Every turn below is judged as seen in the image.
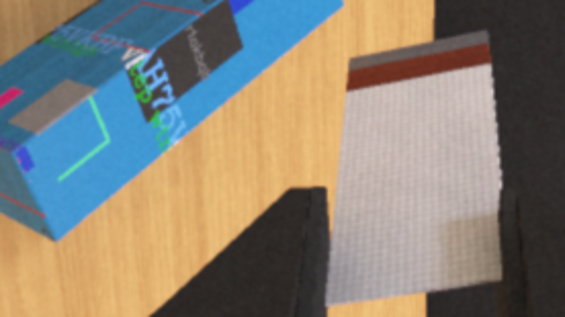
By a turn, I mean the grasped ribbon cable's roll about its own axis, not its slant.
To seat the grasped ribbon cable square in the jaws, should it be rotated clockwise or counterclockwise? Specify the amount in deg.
15° clockwise

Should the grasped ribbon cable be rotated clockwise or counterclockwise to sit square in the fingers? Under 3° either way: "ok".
Clockwise

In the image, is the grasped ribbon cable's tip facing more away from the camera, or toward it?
Away
